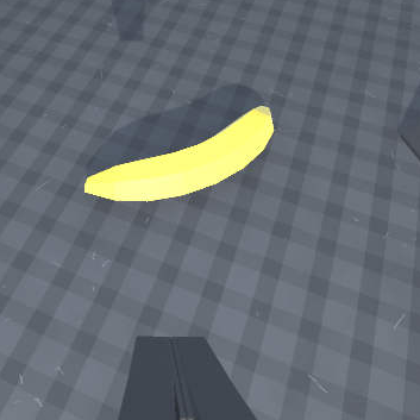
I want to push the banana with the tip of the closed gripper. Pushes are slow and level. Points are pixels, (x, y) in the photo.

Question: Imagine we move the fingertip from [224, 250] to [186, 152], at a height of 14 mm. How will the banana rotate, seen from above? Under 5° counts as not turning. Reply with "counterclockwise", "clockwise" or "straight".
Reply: clockwise
